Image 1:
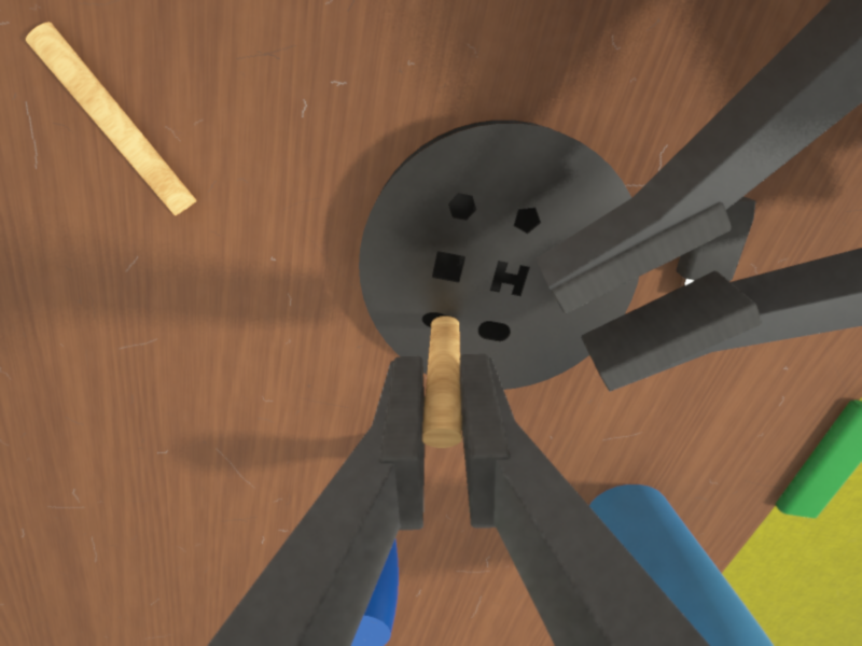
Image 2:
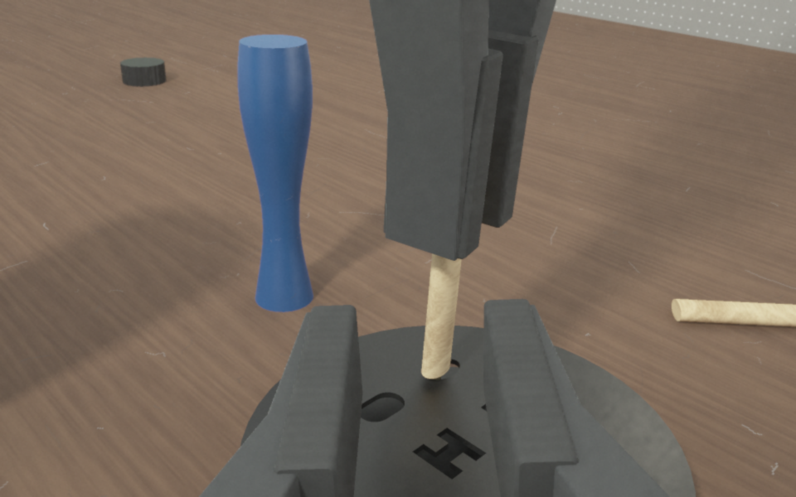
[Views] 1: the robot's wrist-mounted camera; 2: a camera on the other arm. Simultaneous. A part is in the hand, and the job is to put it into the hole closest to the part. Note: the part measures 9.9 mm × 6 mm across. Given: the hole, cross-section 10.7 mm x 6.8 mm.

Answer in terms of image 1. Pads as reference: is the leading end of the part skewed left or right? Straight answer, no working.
Right
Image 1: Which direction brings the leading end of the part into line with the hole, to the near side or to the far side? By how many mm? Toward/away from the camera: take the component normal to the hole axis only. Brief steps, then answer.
Image 1: leading end at (445, 324), hole at (436, 320)
Image 2: leading end at (435, 368), hole at (443, 368)
Let g be the gap along the axis, d the offset away from image 1's camera, and s the offset to the right in image 1
s ≈ 3.3 mm
In image 1 it looks 1.2 mm out along the axis: 0.45 g + 0.89 d - 0.02 s = 1.2
In image 2 it looks 0.1 mm out along the axis: 0.81 g + 0.26 d - 0.53 s = 0.1
Solving: g = 2.2 mm, d = 0.3 mm
So: Near side, 0.3 mm
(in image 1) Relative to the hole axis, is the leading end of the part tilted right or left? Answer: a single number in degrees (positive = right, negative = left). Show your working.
Leading end at (445, 324)
50 mm back along its center line: (442, 408)
If it were straight, that would be at (448, 410)
The difference has a component of 6.1 px left
At about 3.75 px/mm, that's 6.1 / 3.75 = 1.6 mm
Its tail end leans asin(1.6 / 50) = 2° that way, so its leading end points right
So: 2
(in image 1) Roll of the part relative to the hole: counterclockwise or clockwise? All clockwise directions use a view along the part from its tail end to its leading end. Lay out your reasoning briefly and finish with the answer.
Across its leading end, its midline runs from (431, 324) to (458, 323)
Matched to the hole, that would run from (432, 321) to (458, 326)
So it's rolled about 14° counterclockwise
So: Counterclockwise
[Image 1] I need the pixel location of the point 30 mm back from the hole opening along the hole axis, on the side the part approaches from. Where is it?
(436, 364)
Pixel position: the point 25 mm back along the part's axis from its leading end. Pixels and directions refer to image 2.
(444, 279)
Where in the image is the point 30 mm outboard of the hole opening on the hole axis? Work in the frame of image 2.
(450, 264)
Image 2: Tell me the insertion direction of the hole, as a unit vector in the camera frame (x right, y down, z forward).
[-0.04, 0.89, 0.45]
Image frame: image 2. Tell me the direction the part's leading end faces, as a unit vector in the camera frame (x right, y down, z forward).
[-0.06, 0.90, 0.44]
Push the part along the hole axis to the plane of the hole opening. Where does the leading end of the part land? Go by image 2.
(435, 374)
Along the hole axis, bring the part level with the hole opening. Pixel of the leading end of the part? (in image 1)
(445, 321)
